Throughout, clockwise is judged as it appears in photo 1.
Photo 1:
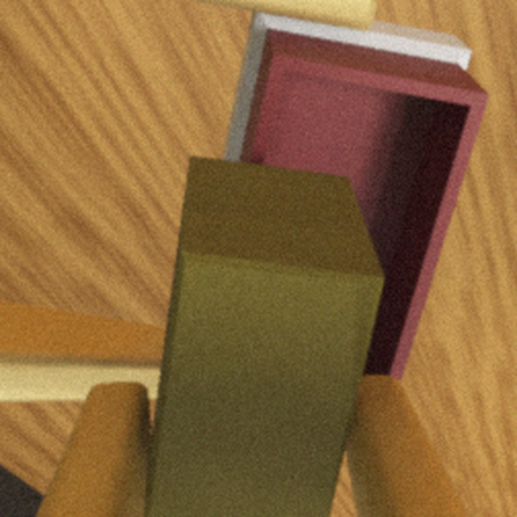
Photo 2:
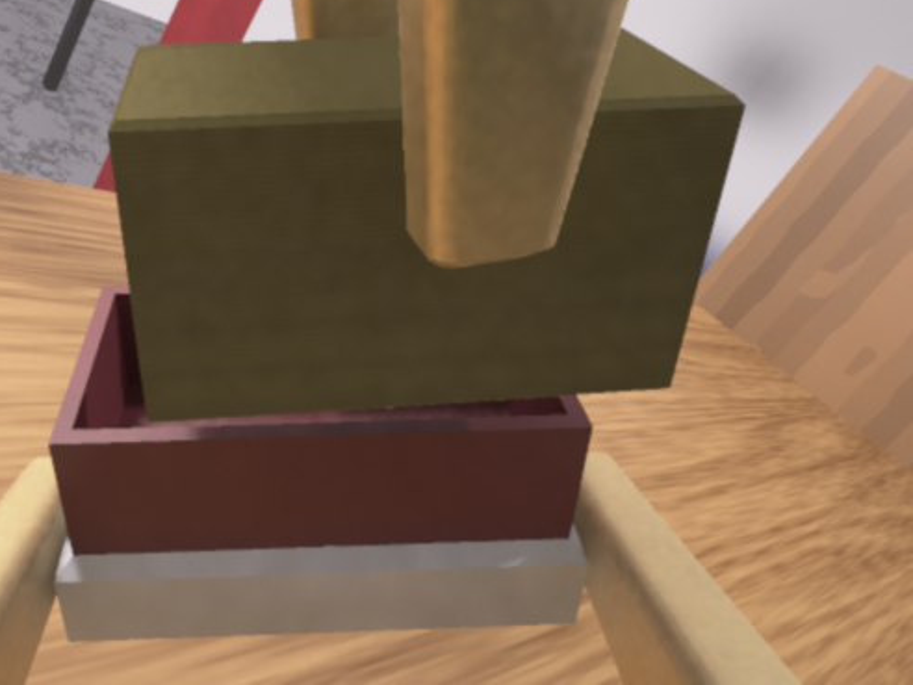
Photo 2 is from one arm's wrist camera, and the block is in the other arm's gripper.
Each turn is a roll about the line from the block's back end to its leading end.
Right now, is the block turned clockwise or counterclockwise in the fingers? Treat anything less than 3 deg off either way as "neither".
Clockwise
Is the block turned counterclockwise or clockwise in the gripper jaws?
Clockwise
